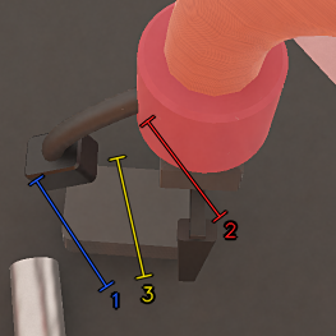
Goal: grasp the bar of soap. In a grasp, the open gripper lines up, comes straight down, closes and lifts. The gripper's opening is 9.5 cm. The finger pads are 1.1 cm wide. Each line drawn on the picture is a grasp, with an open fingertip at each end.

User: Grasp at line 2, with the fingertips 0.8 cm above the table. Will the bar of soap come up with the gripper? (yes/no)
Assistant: no
